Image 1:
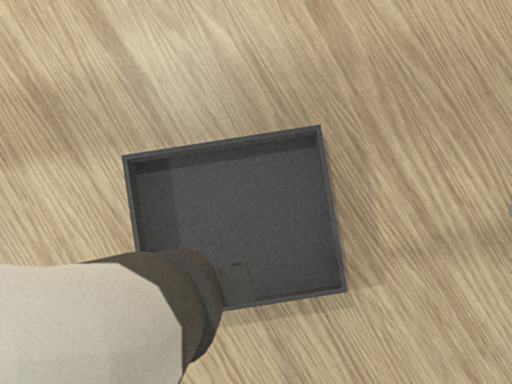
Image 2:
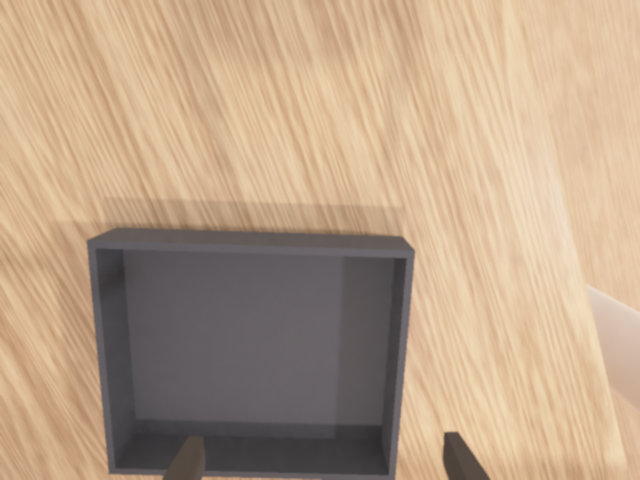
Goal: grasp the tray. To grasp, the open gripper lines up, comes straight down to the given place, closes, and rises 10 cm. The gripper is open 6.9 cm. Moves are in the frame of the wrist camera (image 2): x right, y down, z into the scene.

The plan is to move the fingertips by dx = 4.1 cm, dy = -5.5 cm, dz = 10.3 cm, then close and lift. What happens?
A finger hits the tray on the way in.
